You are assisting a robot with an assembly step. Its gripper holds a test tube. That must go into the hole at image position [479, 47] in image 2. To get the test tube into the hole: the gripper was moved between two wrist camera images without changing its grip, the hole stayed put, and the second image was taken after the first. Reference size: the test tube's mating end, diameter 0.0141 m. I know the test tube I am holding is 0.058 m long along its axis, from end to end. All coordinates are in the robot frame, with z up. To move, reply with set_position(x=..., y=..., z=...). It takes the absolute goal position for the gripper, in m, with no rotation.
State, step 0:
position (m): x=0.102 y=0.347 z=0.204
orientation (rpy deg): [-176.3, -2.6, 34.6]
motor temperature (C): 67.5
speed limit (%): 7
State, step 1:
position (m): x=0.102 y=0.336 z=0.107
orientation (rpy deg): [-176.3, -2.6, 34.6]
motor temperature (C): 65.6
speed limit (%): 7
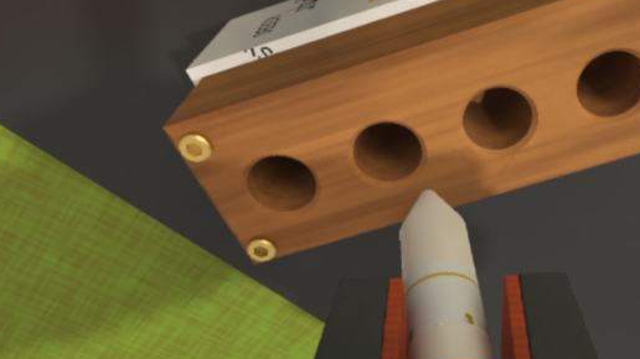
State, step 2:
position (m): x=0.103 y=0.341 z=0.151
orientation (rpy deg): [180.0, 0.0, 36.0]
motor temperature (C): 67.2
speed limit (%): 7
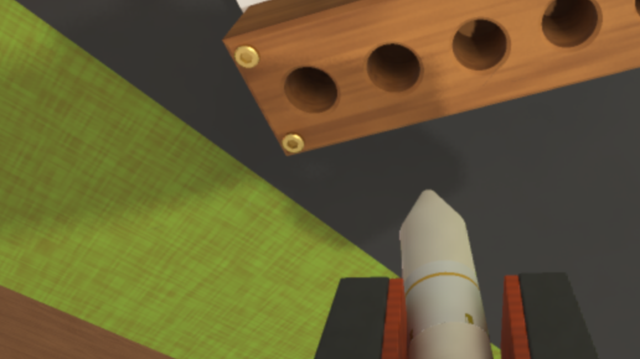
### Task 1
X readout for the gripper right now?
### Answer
0.103
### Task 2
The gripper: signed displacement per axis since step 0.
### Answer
x=0.001 y=-0.006 z=-0.053
